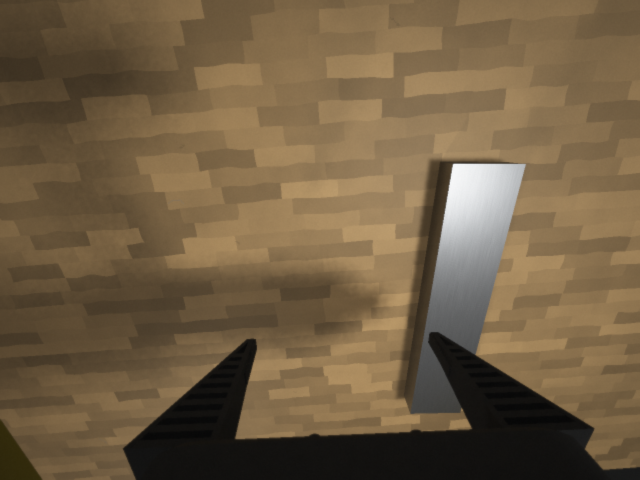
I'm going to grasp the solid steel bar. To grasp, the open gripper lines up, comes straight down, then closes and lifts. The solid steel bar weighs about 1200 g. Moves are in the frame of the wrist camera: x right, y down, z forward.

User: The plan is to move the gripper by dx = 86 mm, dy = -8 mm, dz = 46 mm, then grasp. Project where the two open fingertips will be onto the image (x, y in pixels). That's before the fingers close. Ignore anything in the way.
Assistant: [382, 310] and [515, 305]

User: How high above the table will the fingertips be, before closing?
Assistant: 6 mm

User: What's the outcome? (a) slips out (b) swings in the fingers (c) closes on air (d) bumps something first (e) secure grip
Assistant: e

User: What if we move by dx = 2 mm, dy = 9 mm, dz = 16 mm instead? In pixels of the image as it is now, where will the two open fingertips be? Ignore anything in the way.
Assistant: [266, 348] and [422, 342]

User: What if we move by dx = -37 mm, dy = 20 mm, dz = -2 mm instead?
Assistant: [193, 379] and [368, 372]

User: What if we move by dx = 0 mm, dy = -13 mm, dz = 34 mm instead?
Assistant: [267, 308] and [409, 303]

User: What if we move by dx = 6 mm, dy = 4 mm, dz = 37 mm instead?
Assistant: [276, 329] and [416, 324]
